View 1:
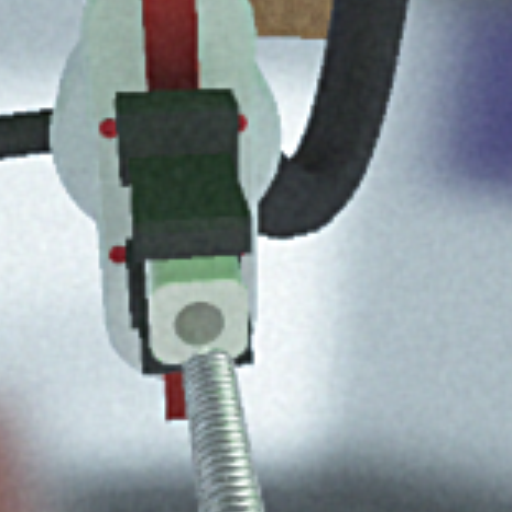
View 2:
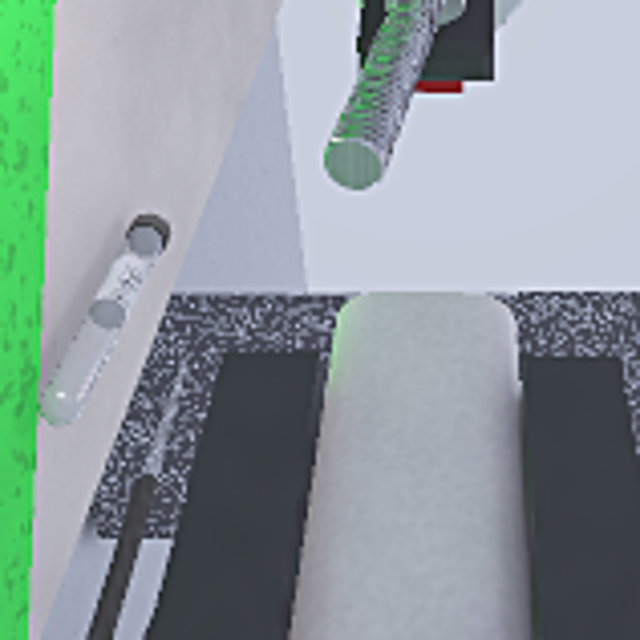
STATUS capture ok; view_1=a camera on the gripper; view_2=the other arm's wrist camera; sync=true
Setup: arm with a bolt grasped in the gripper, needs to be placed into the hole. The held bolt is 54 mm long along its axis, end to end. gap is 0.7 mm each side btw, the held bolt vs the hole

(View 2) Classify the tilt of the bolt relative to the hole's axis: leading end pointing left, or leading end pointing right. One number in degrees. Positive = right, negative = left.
-8
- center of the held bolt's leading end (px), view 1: x=208, y=367
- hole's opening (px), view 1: x=199, y=324
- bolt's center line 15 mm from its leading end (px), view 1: x=220, y=440
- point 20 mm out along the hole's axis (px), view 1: x=209, y=384
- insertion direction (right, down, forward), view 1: [-0.18, -0.39, 0.90]
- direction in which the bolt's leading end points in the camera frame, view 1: [-0.19, -0.52, 0.84]
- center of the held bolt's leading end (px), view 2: x=353, y=165
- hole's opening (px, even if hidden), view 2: x=427, y=361
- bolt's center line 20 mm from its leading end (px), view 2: x=387, y=81
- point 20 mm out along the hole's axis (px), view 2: x=433, y=227
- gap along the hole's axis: 30.5 mm
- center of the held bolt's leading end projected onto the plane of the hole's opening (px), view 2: x=324, y=353
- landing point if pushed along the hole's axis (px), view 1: x=192, y=275
